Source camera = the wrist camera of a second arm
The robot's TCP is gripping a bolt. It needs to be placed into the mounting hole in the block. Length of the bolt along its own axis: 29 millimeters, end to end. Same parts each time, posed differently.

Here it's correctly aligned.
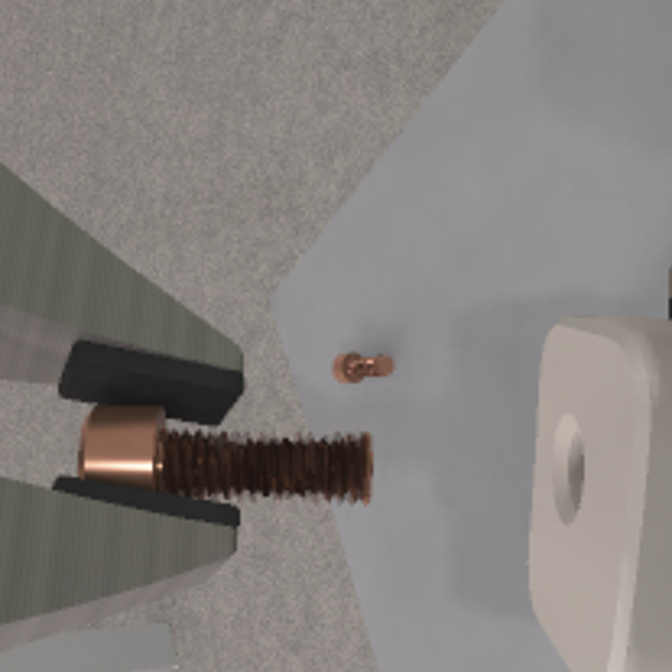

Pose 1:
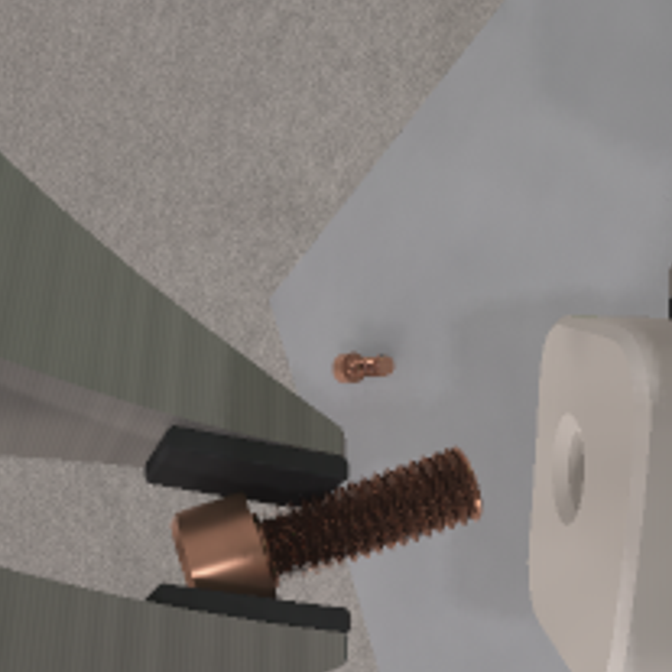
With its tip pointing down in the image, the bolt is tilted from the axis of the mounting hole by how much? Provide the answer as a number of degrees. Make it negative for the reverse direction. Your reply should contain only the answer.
-19
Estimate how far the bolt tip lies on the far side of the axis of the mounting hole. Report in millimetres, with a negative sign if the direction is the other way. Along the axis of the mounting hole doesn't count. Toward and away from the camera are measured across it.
-4.1
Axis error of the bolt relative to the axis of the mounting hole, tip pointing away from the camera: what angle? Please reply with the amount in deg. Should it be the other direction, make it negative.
+4
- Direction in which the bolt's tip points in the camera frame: [0.95, -0.30, 0.01]

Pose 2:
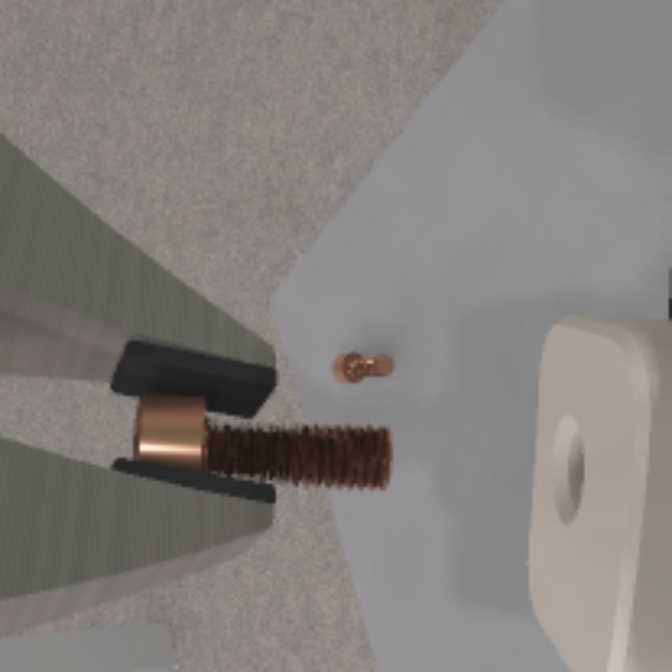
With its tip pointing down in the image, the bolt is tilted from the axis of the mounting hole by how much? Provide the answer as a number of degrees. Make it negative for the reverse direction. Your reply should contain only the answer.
+2
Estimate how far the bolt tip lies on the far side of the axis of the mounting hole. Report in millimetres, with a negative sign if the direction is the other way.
+13.6
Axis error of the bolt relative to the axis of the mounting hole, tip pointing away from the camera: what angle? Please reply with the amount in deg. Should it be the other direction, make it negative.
+4
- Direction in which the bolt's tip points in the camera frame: [1.00, 0.05, -0.02]

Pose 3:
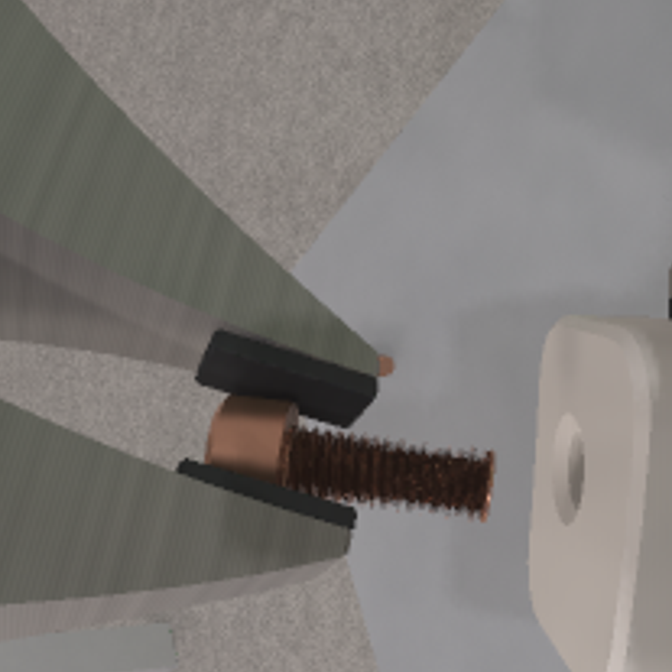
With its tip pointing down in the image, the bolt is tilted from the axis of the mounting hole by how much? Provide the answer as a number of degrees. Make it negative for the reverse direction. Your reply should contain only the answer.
+7
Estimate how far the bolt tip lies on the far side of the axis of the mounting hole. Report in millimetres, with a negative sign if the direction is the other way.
-0.7
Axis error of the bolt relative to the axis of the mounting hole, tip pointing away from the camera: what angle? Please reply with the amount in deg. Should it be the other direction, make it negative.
-9
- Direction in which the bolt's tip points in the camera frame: [0.96, 0.12, -0.24]

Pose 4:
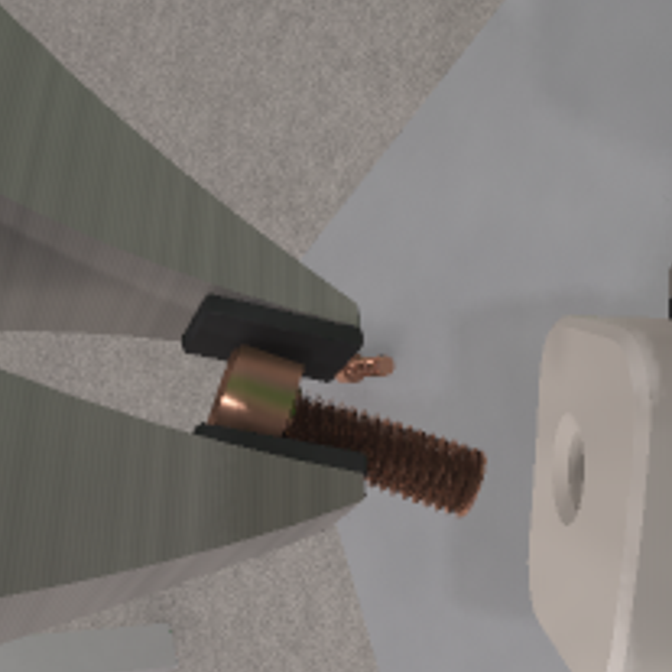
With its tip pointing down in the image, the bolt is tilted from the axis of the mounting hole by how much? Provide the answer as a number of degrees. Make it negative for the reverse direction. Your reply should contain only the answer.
+18
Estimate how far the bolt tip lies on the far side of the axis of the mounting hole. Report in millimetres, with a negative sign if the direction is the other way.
+4.1
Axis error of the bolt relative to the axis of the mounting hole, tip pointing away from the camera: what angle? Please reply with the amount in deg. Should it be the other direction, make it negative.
+3
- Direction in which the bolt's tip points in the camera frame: [0.94, 0.32, -0.05]
